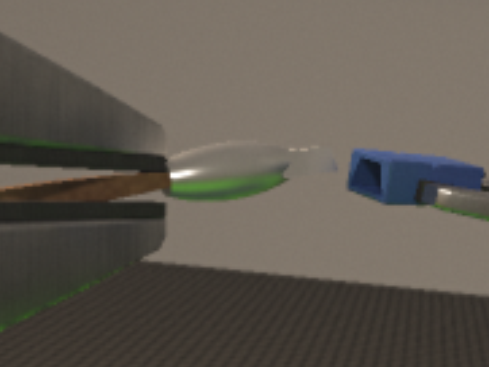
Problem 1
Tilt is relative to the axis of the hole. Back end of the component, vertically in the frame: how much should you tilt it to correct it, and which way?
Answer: 11°, up
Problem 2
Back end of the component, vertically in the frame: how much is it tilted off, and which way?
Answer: 11°, down
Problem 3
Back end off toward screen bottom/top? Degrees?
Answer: Toward screen bottom, 11°
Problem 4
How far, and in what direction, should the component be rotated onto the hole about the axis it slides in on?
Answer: 11 degrees clockwise
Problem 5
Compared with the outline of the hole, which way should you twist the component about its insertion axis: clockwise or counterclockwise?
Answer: Twist it clockwise.
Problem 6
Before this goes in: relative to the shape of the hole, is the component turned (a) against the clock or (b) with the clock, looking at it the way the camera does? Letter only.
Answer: a
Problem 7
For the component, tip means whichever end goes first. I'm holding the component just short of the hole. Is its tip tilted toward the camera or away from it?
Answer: Toward the camera.
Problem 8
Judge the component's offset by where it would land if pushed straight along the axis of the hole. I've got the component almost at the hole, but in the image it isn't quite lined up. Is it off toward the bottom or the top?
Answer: top
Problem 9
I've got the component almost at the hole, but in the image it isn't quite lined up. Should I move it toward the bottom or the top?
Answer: bottom
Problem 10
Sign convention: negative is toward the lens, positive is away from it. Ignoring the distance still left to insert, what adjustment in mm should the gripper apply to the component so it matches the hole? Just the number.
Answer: -11.4
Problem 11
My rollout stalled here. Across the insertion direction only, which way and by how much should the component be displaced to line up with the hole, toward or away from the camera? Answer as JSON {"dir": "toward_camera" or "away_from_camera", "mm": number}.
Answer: {"dir": "toward_camera", "mm": 11.4}
